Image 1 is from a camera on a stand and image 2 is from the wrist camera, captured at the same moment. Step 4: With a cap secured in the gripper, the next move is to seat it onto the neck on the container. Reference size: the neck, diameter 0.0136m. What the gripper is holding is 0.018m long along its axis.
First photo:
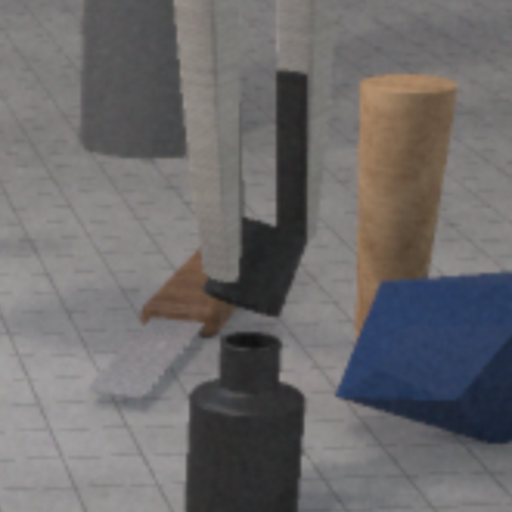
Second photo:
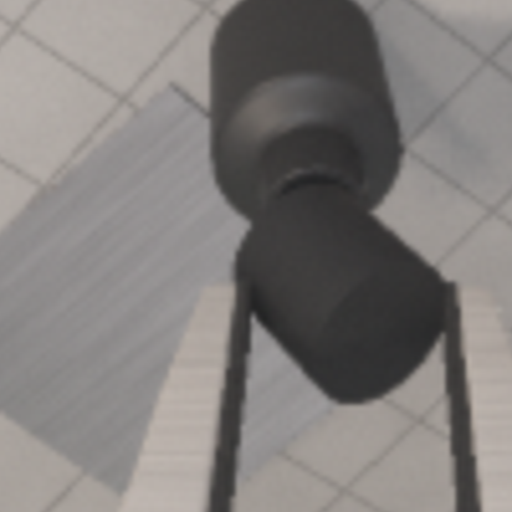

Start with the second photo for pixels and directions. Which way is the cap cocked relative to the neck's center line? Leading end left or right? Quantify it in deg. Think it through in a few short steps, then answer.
Leading end at (297, 249)
10 mm back along its center line: (344, 295)
If it were straight, that would be at (303, 303)
The difference has a component of 41.6 px right
At about 8.92 px/mm, that's 41.6 / 8.92 = 4.7 mm
Its back end leans asin(4.7 / 10) = 28° that way, so its leading end points left
So: Left, 28°
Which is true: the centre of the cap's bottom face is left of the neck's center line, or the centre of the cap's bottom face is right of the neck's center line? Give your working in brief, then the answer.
Leading end at (297, 249), neck at (315, 214)
Gap along the axis ≈ 8.9 mm
Pushed straight on, it lands at (293, 206)
Its miss has a component of 21.7 px left
Scale that way ≈ 8.05 px/mm
Offset = 21.7 / 8.05 = 2.7 mm
So: Left
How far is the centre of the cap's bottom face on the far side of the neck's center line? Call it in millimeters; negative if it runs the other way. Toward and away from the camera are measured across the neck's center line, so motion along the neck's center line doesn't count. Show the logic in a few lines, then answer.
The second photo: leading end at (297, 249), neck at (315, 214)
The first photo: leading end at (240, 304), neck at (251, 340)
Let g be the gap along the axis, d the offset away from the second photo's camera, and s the offset to the right in the second photo
s ≈ -2.7 mm
In the second photo it looks 3.7 mm out along the axis: 0.57 g + 0.82 d + 0.01 s = 3.7
In the first photo it looks 8.0 mm out along the axis: 0.95 g - 0.15 d + 0.27 s = 8.0
Solving: g = 8.9 mm, d = -1.7 mm
So: -1.7
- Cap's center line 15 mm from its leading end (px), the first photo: (264, 240)
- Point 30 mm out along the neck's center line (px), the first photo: (259, 210)
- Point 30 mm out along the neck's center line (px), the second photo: (337, 380)
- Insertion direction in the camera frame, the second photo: [-0.11, -0.40, 0.91]
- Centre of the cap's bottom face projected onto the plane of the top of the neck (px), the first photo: (238, 342)
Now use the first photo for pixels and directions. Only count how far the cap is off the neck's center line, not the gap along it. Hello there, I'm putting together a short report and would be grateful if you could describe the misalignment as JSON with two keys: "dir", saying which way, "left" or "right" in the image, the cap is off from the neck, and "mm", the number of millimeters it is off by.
{"dir": "left", "mm": 2.8}
